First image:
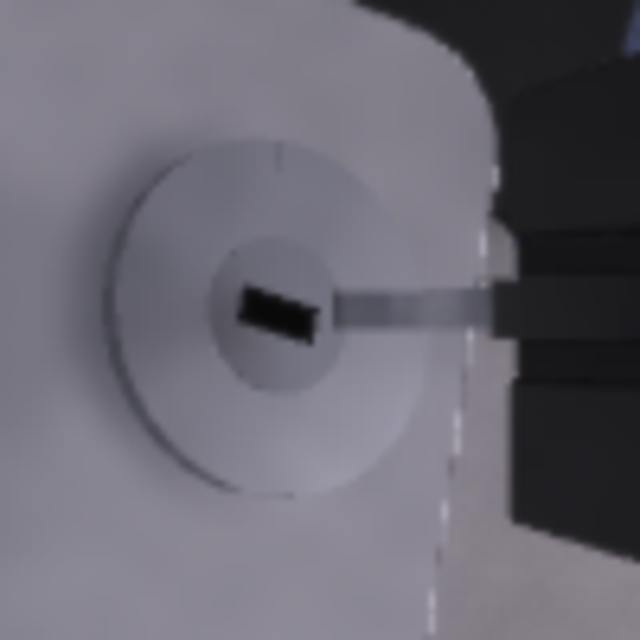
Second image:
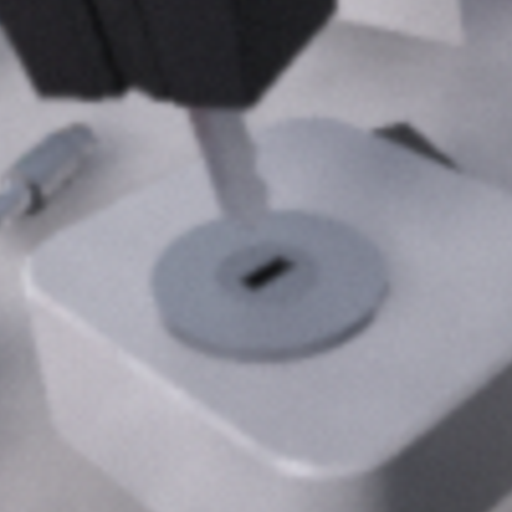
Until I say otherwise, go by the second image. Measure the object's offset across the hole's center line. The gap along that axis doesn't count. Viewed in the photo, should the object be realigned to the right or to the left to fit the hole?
Right

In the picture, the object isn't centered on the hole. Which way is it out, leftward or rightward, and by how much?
Leftward, 1.2 mm

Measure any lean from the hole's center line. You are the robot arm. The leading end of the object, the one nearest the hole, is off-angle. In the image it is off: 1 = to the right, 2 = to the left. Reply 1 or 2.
1

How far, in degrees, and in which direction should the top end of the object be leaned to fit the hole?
12.0° to the right

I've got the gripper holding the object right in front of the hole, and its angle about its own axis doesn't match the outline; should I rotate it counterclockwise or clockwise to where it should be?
Rotate it 17.1° clockwise.
